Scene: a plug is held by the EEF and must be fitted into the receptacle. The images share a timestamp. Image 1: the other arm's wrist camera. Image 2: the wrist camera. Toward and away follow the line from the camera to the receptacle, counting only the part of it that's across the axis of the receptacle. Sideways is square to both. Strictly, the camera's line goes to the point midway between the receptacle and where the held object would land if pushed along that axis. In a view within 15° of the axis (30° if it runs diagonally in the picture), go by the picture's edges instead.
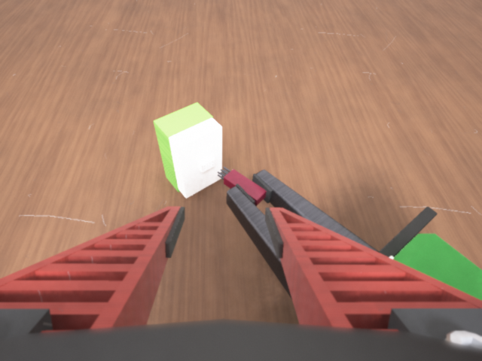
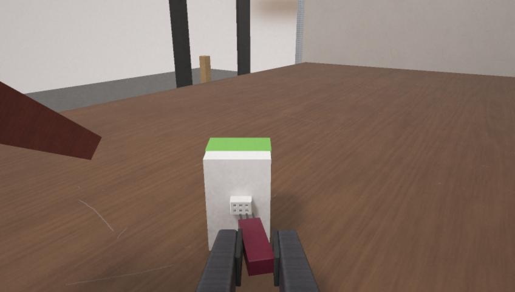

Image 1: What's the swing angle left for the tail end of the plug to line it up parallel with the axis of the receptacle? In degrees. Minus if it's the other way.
11
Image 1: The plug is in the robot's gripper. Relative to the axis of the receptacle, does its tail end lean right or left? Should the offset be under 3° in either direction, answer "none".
right
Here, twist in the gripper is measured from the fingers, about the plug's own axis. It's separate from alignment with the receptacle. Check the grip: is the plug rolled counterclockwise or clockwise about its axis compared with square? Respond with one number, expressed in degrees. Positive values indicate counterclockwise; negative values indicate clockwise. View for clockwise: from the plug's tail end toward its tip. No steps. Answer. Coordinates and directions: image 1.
0
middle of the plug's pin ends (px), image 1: [220, 171]
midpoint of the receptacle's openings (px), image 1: [208, 165]
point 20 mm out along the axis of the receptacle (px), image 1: [228, 187]
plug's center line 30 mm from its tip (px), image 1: [260, 198]
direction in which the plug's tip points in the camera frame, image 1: [-0.75, -0.51, 0.41]
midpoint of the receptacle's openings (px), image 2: [240, 208]
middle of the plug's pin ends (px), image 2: [246, 216]
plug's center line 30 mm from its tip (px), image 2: [261, 266]
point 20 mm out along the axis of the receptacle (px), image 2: [238, 236]
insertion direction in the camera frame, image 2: [0.00, -0.36, 0.93]
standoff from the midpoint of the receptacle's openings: 8.6 mm
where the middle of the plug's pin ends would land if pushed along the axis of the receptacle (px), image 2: [247, 205]
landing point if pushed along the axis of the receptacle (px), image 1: [212, 162]
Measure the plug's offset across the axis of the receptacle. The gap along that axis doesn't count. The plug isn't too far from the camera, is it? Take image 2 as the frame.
No, it isn't.
